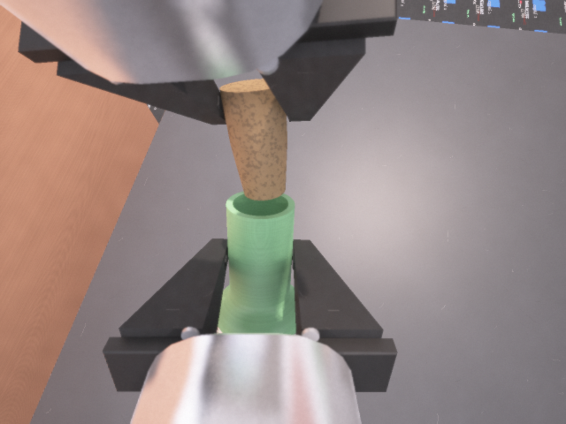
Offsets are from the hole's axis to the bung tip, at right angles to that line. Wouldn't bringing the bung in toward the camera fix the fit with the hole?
Yes
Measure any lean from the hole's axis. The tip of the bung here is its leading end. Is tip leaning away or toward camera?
away
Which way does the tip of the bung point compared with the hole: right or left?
Right
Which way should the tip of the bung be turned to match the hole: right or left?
Left
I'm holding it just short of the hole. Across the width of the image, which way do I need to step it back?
To the left.
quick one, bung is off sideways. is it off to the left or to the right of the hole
to the right
